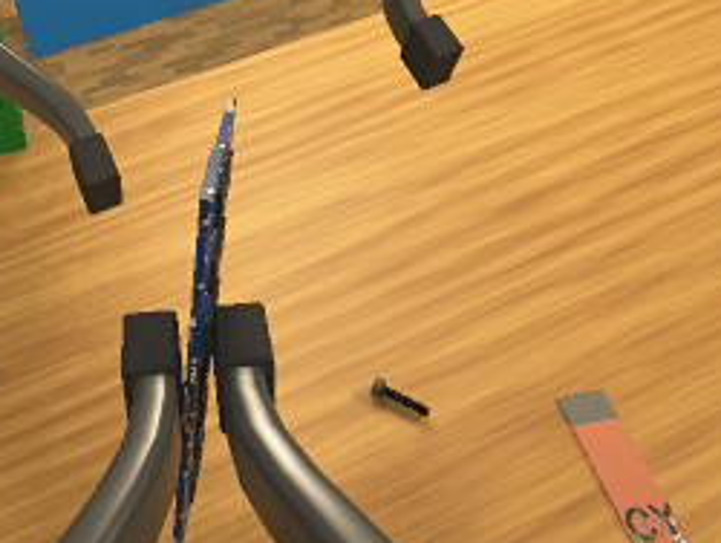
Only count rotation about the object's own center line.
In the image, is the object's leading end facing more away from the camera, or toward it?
Away

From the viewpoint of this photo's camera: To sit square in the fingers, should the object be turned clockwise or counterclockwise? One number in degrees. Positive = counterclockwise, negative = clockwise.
7.3
